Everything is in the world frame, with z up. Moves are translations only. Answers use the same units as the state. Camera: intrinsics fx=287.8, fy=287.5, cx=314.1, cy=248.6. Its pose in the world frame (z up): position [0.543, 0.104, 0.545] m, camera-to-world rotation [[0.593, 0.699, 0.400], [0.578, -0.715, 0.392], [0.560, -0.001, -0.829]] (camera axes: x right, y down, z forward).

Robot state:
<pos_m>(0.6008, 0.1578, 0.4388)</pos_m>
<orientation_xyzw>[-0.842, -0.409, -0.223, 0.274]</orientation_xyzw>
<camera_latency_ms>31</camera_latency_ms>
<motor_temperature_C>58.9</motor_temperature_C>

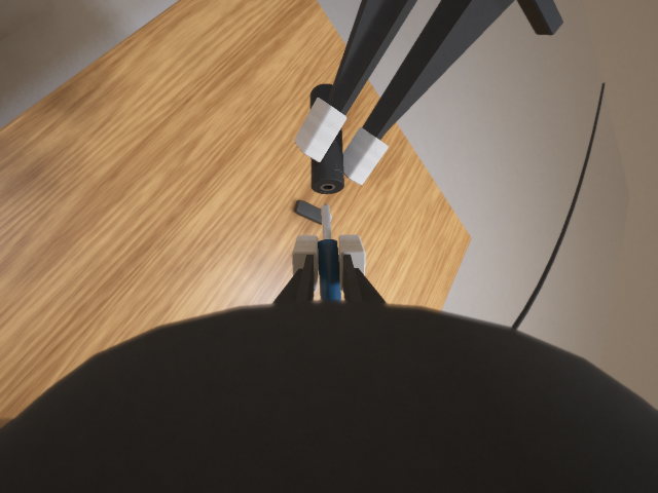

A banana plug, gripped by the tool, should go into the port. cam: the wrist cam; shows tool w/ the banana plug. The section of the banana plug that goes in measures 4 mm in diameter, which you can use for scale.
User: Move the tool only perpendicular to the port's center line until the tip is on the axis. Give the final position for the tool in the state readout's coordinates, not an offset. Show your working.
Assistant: Now at (0.6008, 0.1578, 0.4388)
Move by (-0.0006, 0.0003, 0.0026)
x: 0.6008 - 0.0006 = 0.6002
y: 0.1578 + 0.0003 = 0.1581
z: 0.4388 + 0.0026 = 0.4414
=> (0.6002, 0.1581, 0.4414)
